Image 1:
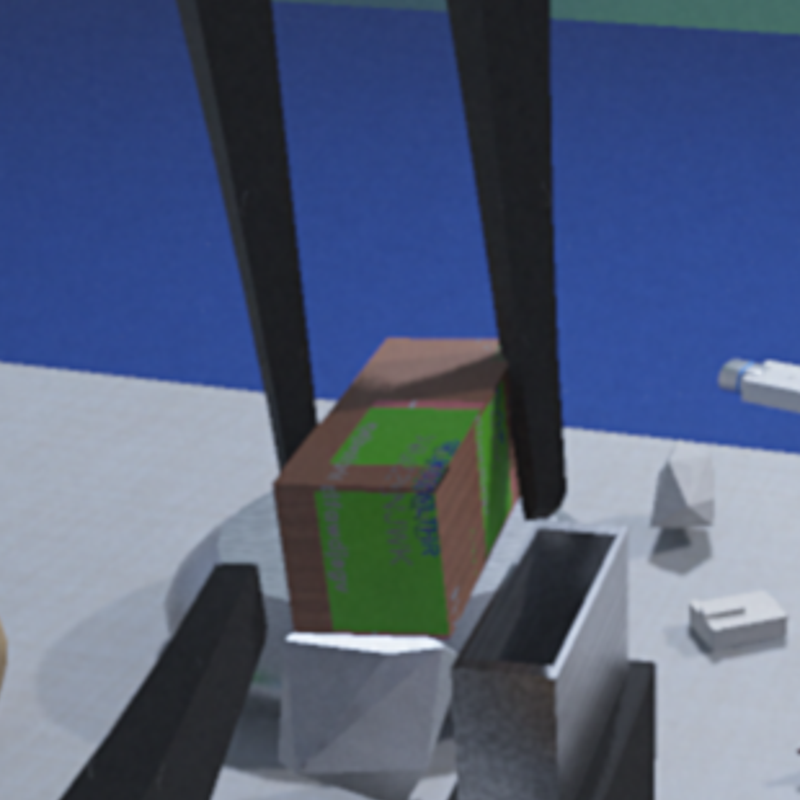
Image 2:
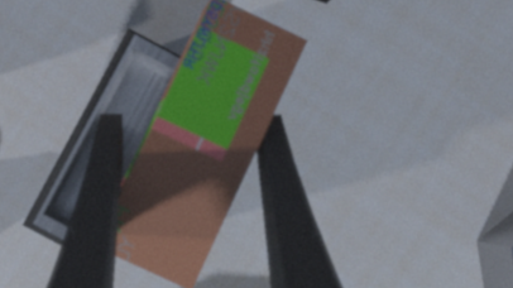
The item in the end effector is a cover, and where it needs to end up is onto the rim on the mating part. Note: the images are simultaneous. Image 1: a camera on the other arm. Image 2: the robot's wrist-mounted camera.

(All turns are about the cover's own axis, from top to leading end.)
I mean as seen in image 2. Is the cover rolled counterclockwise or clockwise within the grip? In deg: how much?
Clockwise, 25 degrees

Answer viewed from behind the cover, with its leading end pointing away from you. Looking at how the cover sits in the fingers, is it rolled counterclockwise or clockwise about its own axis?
Clockwise
